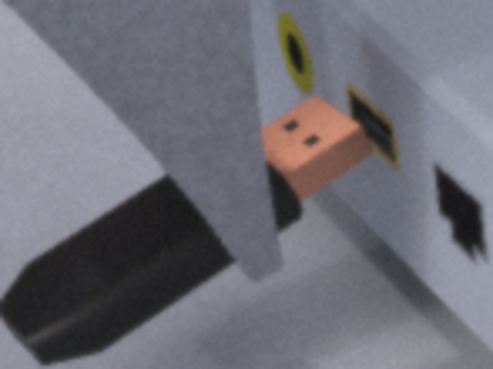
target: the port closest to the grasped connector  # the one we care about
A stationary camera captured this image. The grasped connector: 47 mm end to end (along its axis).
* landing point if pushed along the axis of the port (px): (371, 114)
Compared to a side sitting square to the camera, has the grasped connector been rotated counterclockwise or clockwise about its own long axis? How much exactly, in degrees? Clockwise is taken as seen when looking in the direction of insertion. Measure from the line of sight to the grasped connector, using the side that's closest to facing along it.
clockwise, 34°
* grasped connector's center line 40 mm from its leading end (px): (72, 302)
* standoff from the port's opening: 3.6 mm
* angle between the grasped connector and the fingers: 92°
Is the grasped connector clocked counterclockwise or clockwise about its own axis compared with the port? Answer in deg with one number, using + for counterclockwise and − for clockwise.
1
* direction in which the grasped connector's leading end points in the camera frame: [0.74, -0.56, 0.37]
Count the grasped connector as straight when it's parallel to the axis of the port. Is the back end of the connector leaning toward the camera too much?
No
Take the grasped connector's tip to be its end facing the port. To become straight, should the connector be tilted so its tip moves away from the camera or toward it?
It should be tilted so its tip moves away from the camera.
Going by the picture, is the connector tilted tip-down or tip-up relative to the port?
tip-up
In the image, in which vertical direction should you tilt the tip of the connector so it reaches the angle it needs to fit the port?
Down
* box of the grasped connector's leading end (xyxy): [315, 92, 375, 153]
